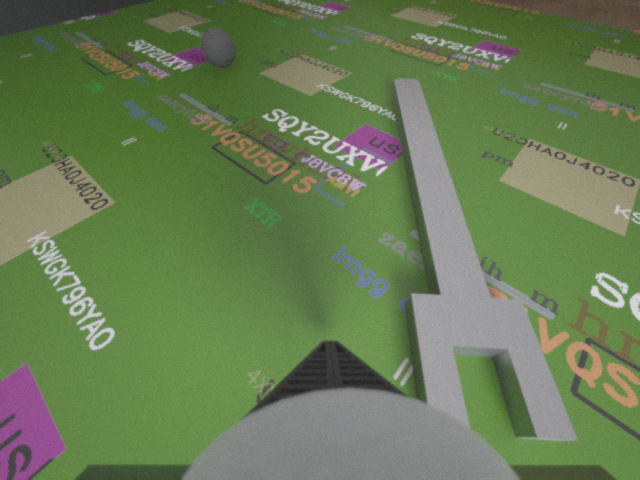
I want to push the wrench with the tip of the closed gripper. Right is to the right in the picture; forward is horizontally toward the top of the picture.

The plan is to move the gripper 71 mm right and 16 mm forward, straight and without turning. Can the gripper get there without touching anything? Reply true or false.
false
